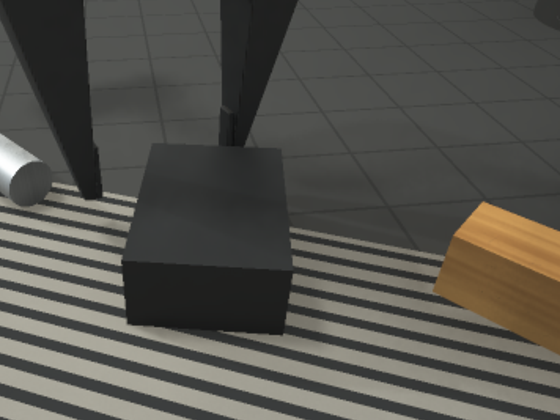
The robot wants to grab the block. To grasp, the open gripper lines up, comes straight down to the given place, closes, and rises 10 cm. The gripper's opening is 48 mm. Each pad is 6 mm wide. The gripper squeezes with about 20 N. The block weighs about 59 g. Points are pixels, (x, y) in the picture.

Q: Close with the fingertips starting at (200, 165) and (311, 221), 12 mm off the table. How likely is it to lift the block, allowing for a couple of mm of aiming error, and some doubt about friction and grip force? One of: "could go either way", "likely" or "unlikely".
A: unlikely
